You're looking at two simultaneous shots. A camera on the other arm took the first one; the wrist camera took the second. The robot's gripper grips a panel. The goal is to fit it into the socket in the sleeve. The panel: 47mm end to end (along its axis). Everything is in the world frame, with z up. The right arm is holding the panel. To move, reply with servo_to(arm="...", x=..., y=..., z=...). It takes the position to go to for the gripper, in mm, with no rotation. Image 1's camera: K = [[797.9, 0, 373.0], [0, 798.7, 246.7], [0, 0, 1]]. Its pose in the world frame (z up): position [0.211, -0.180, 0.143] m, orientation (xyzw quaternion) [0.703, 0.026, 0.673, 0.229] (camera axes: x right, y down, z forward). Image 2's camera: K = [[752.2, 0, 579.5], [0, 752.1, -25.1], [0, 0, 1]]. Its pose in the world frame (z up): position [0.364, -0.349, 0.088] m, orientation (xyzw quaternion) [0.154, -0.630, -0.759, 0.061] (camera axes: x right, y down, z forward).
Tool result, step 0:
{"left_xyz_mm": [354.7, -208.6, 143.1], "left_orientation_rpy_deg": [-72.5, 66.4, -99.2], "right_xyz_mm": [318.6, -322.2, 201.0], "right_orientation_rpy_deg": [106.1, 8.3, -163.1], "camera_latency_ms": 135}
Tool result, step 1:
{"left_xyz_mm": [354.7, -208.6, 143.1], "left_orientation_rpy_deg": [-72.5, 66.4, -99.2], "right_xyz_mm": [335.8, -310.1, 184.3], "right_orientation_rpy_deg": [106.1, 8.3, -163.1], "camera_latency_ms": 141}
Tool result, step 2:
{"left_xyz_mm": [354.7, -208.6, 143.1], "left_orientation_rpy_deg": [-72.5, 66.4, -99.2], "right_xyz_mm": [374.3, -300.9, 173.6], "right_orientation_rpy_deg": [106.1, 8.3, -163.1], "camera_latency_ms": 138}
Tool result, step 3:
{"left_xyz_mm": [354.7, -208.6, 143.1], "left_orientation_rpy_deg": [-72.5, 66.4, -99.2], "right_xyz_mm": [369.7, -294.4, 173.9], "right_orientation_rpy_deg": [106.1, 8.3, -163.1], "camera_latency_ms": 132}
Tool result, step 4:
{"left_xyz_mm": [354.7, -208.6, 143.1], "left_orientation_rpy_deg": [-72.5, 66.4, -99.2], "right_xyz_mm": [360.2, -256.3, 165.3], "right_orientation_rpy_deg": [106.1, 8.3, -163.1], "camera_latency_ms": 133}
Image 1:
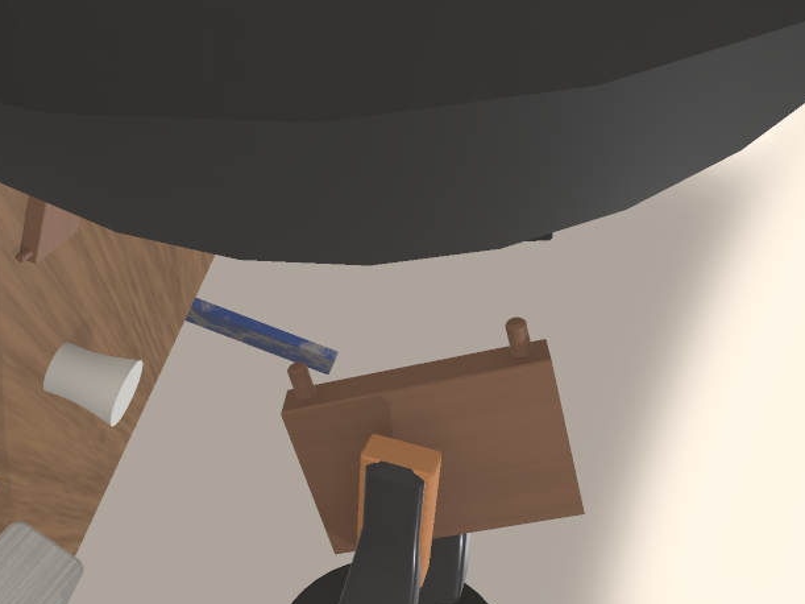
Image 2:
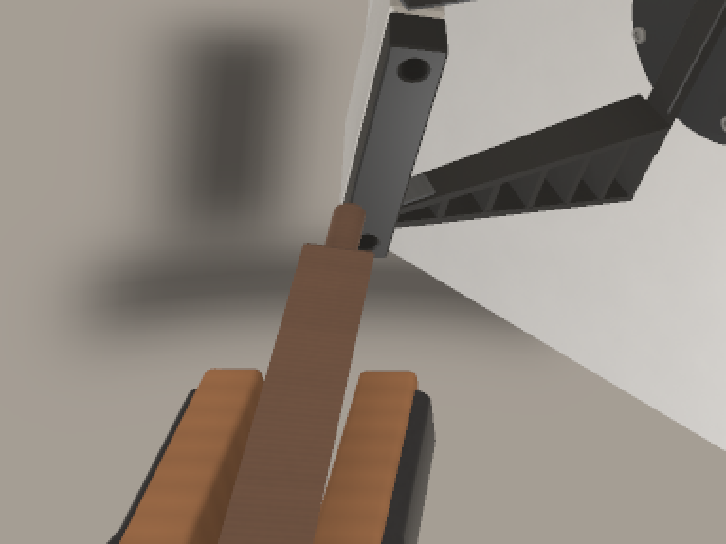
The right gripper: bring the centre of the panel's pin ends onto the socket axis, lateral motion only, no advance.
servo_to(arm="right", x=353.0, y=-256.1, z=165.7)

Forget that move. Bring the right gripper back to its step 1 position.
servo_to(arm="right", x=335.8, y=-310.1, z=184.3)

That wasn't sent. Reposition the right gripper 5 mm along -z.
servo_to(arm="right", x=360.2, y=-256.3, z=160.3)
